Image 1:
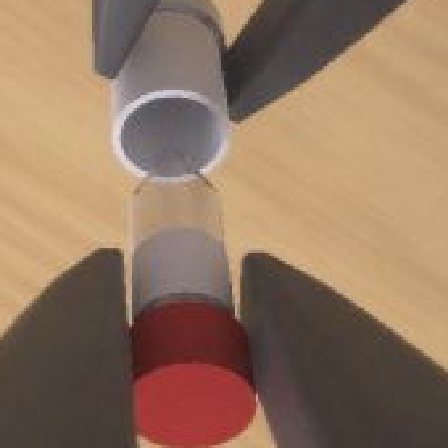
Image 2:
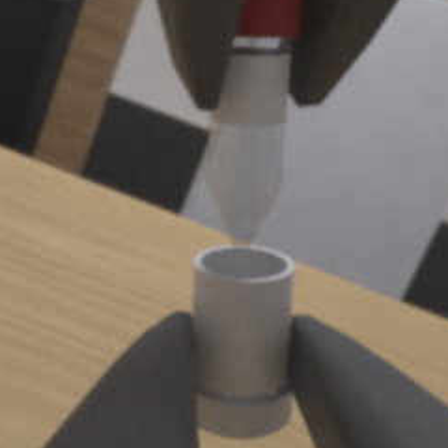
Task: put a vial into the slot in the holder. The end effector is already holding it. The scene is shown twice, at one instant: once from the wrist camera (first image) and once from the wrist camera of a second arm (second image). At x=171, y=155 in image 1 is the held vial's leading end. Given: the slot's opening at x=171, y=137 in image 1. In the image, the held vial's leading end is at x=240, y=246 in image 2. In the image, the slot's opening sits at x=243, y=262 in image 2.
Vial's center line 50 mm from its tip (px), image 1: x=187, y=378
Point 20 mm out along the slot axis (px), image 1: x=177, y=213
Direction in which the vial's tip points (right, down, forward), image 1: [0.02, -0.58, 0.81]
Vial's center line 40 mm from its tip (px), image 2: x=251, y=54
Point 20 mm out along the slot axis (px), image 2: x=248, y=169
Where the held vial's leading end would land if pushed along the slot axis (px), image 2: x=240, y=259
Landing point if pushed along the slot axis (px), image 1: x=171, y=145
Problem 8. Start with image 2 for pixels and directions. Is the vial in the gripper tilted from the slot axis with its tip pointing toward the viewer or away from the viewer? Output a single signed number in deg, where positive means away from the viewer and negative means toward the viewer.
0
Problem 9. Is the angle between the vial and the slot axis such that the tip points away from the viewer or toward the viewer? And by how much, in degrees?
0°
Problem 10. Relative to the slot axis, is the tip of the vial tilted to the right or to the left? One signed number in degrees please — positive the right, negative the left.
0
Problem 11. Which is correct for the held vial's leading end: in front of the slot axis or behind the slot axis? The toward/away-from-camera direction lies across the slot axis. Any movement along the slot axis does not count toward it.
Behind
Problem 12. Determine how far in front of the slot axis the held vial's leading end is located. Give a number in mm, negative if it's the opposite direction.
-1.5
